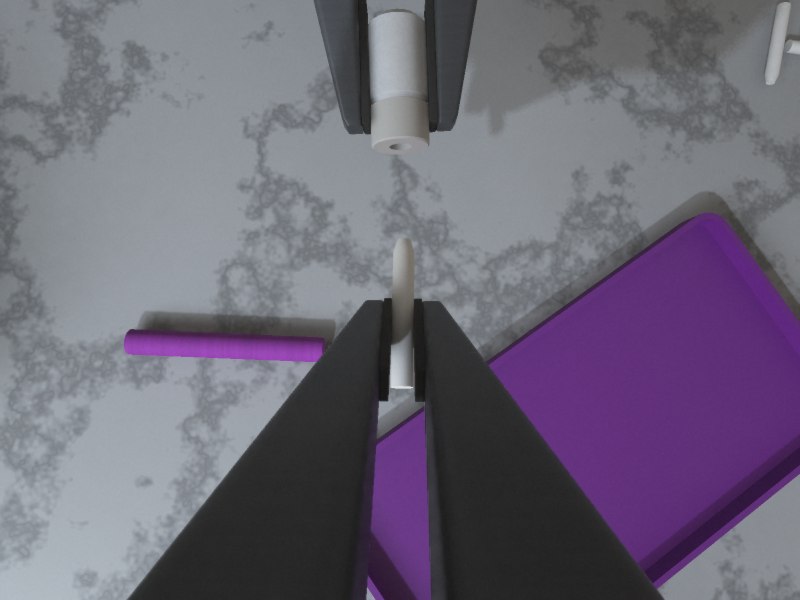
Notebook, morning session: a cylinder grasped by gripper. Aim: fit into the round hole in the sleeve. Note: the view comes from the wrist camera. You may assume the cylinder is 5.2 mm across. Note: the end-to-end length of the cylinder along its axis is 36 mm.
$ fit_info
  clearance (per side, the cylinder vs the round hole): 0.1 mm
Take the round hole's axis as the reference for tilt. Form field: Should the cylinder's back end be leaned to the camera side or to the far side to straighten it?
The back end should be leaned 13.9° to the far side.

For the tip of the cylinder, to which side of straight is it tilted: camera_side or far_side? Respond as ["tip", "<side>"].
["tip", "far_side"]

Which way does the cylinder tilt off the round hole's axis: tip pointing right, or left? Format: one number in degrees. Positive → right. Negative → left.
2.6

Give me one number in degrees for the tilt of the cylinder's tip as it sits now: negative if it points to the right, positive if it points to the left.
-2.6°

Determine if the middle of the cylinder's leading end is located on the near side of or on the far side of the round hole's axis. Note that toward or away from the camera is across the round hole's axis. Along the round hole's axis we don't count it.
far side

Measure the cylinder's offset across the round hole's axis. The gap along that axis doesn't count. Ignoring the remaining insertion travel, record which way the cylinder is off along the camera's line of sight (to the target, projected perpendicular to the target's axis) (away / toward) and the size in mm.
Away, 2 mm

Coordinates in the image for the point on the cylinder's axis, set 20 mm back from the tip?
(402, 320)

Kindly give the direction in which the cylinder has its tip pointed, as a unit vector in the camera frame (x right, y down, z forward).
[0.02, -0.97, 0.26]

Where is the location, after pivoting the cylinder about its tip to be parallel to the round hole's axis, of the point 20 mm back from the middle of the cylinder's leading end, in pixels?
(406, 322)

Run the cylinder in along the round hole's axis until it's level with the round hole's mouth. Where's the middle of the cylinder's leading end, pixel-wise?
(400, 148)
